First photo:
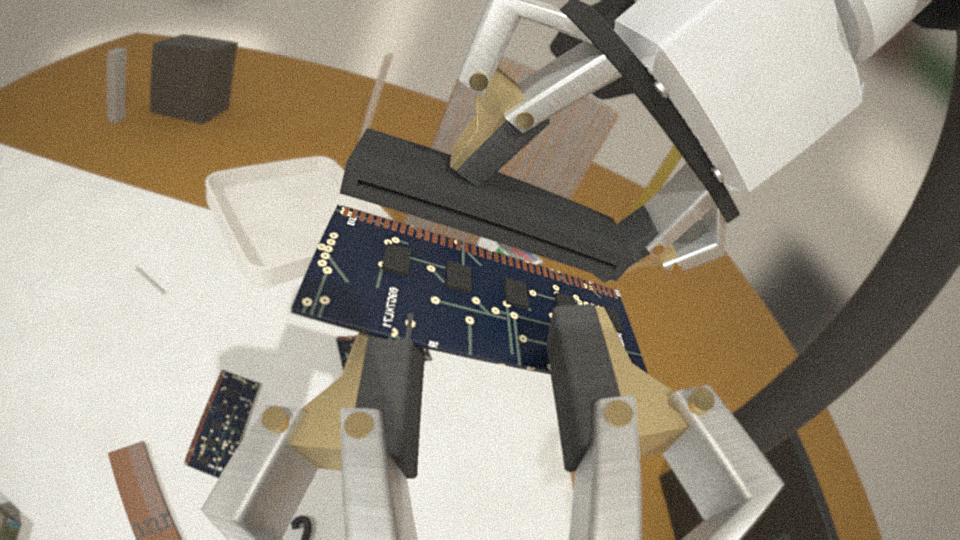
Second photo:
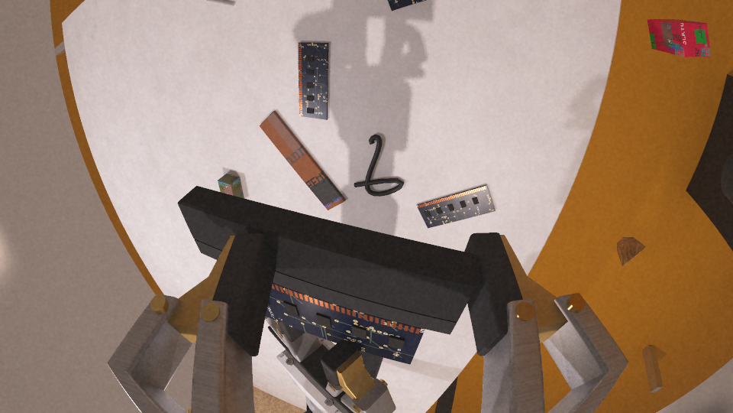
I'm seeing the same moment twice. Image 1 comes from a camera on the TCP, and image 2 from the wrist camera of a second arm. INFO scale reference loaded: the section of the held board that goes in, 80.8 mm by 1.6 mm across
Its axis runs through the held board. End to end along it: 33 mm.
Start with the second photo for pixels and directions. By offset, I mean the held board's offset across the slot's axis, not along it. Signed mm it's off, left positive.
1 mm

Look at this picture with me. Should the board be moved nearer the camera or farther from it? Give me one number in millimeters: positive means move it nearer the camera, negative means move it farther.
+3 mm

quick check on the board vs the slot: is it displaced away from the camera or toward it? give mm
away from the camera, 3 mm

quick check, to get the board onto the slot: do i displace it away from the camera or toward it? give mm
toward the camera, 3 mm
